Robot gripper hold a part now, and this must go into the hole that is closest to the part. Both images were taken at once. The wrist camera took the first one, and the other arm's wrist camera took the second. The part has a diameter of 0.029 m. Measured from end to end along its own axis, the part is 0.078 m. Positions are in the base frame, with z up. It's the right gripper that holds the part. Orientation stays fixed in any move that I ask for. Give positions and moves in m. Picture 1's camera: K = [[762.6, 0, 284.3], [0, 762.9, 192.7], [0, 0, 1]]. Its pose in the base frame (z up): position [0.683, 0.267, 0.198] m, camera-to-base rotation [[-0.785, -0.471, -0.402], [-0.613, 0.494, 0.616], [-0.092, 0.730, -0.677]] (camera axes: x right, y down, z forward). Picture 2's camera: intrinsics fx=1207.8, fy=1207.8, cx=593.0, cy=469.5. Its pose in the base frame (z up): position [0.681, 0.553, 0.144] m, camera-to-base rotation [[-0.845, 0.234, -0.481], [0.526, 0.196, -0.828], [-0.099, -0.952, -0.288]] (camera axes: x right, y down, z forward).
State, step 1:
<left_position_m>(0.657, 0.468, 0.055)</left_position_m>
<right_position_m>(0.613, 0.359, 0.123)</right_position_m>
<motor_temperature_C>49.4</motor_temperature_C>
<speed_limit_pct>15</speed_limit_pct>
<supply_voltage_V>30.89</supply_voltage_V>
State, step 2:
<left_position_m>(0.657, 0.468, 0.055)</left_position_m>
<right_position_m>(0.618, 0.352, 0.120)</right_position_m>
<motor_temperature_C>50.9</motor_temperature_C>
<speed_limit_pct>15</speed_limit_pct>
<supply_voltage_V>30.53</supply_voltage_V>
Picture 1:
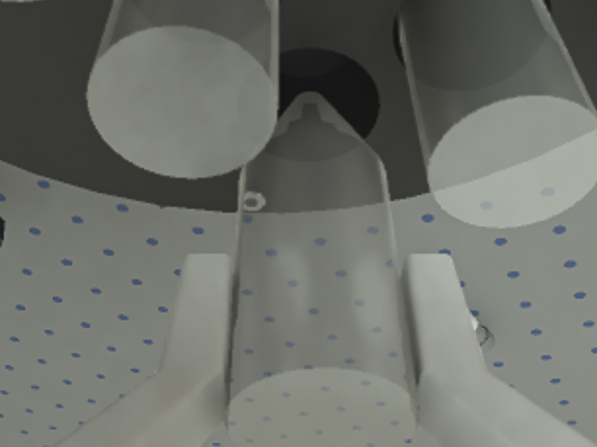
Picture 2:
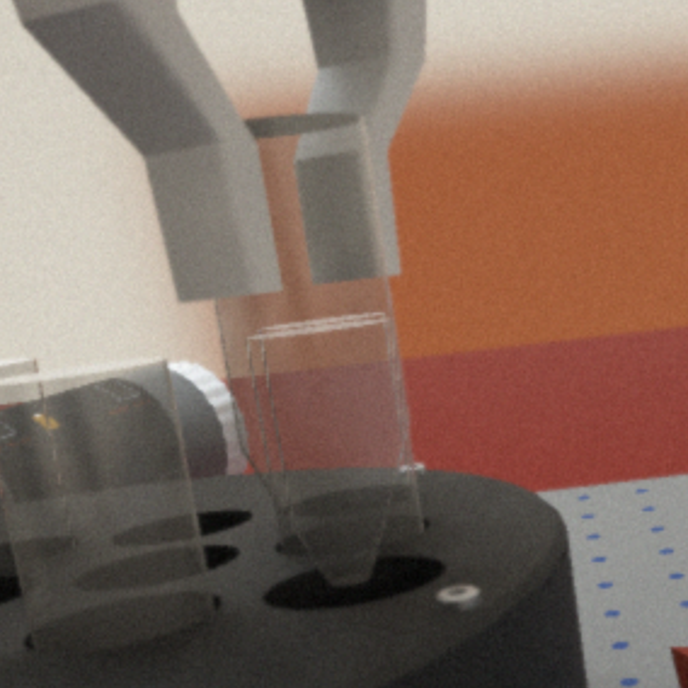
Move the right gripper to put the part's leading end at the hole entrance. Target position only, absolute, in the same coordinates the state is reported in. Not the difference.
(0.617, 0.353, 0.120)

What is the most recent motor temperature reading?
50.9 C
